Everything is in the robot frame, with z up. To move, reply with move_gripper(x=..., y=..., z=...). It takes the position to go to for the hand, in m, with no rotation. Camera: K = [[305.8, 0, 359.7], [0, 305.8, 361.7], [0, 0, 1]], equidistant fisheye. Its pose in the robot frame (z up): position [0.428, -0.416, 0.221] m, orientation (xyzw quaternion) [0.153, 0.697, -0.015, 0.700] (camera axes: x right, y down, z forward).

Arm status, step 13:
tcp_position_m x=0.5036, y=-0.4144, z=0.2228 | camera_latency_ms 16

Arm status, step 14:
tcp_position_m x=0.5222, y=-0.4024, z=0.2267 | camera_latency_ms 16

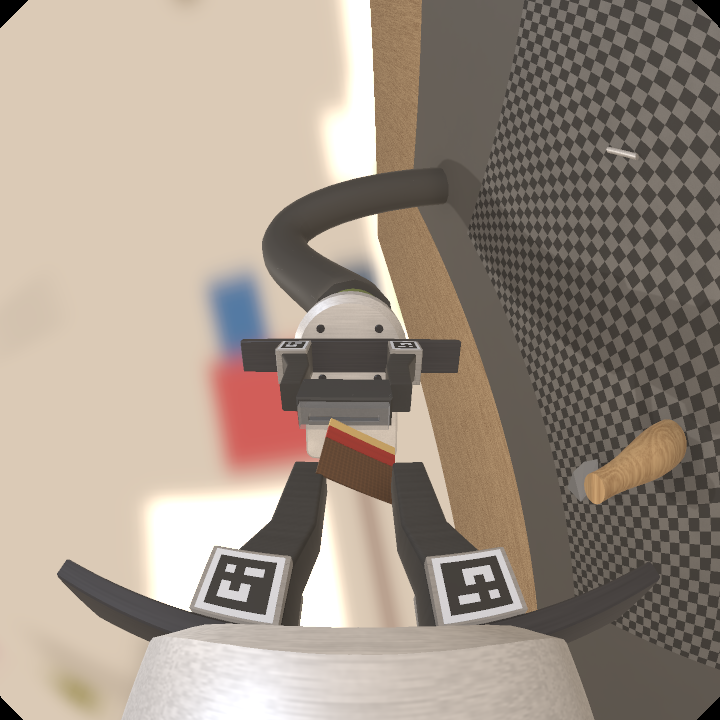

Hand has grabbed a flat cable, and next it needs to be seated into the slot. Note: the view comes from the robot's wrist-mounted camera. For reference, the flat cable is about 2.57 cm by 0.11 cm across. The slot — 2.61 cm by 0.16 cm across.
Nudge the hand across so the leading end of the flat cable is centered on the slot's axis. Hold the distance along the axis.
move_gripper(x=0.5207, y=-0.4056, z=0.2333)
